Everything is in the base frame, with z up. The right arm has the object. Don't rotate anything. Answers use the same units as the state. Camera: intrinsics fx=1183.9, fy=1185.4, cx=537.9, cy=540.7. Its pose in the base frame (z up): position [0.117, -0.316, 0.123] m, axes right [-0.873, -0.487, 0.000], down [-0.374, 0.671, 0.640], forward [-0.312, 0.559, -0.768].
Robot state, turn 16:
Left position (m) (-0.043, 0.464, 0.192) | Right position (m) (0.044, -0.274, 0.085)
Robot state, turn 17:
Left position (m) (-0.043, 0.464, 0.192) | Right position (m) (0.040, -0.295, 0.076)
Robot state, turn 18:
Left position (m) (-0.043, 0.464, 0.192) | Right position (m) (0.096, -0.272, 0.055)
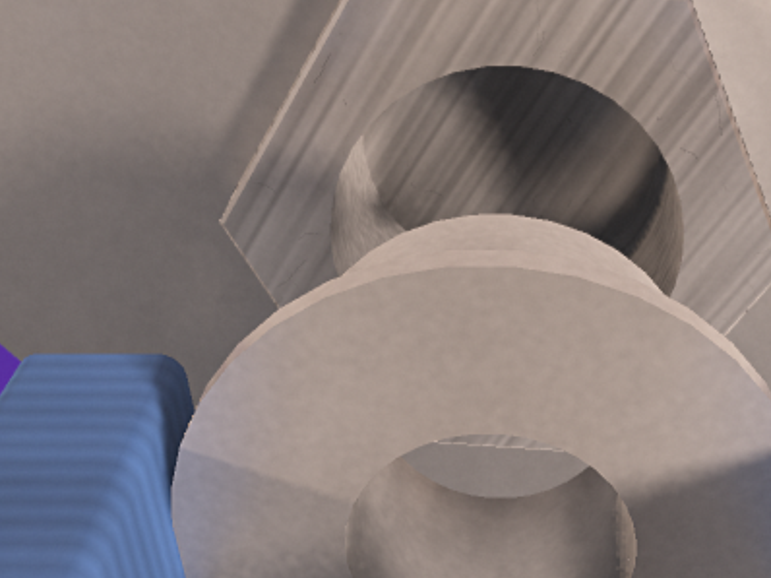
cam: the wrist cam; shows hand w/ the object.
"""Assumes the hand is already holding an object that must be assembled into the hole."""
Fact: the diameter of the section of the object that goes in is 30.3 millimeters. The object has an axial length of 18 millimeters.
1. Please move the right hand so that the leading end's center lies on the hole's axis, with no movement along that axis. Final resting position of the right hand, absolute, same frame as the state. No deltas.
(0.096, -0.272, 0.055)

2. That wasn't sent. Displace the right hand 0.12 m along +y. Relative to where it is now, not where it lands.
(0.000, 0.120, 0.000)
